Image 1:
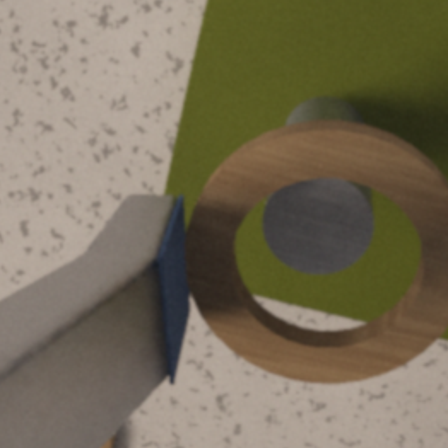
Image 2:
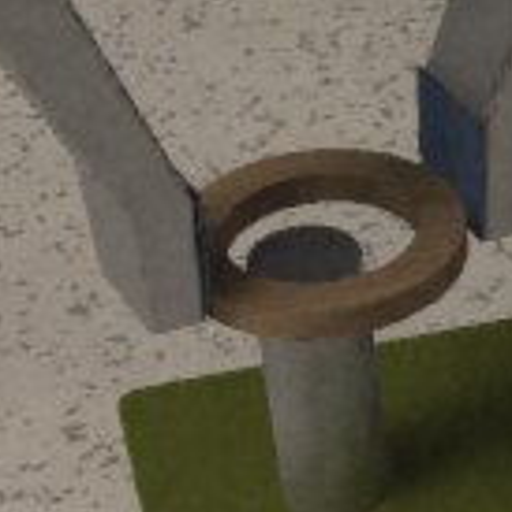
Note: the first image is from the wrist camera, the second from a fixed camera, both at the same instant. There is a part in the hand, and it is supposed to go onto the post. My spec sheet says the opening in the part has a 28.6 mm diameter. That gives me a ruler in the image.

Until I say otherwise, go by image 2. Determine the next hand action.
It's lined up and straight, so slide it straight on.
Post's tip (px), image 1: (317, 225)
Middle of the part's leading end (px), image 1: (327, 252)
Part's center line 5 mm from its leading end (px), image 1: (327, 267)
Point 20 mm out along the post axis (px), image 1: (312, 288)
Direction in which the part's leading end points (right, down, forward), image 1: [0.06, -0.27, 0.96]
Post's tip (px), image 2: (304, 256)
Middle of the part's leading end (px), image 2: (323, 255)
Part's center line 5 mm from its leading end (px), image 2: (319, 227)
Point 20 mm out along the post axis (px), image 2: (287, 142)
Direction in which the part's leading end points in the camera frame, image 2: [-0.01, 0.75, 0.66]
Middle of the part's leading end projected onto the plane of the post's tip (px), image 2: (325, 265)
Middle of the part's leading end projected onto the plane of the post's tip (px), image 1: (328, 247)
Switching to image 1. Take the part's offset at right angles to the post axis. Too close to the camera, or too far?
Too far.
